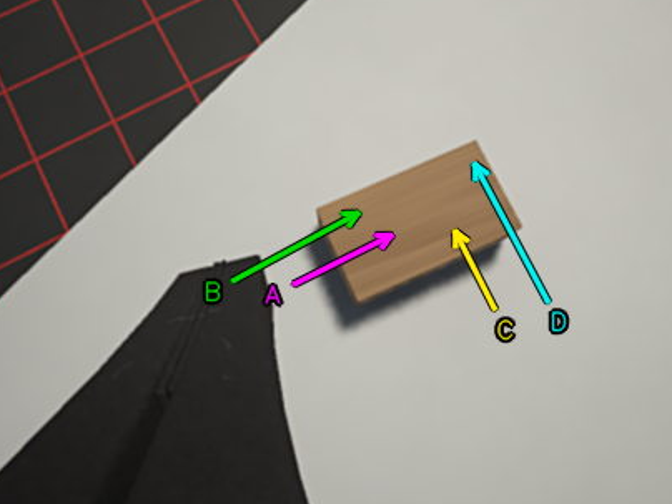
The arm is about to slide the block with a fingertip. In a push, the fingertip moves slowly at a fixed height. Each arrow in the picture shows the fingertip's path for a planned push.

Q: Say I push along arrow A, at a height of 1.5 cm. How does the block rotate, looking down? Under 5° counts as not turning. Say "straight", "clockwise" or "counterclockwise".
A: straight
